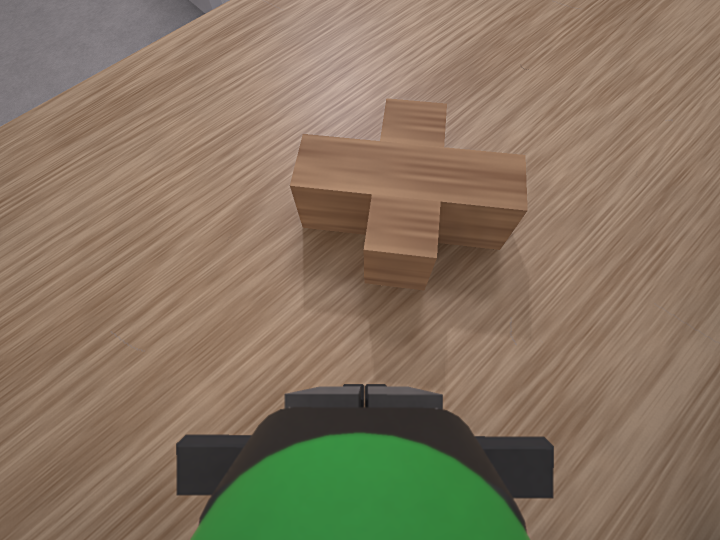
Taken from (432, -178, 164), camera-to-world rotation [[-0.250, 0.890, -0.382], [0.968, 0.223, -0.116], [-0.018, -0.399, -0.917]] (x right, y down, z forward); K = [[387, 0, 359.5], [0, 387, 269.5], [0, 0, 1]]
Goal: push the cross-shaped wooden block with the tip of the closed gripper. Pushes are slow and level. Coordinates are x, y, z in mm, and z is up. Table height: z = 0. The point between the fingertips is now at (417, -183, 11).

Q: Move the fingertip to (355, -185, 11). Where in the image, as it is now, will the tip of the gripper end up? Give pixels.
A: (394, 250)

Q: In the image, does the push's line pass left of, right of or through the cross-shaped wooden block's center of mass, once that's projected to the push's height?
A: Through it

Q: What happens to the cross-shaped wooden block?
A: It slides along with almost no turn.

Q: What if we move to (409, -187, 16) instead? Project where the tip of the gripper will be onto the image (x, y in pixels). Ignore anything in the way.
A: (358, 369)

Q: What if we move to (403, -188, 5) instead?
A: (359, 357)

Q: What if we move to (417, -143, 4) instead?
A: (466, 422)
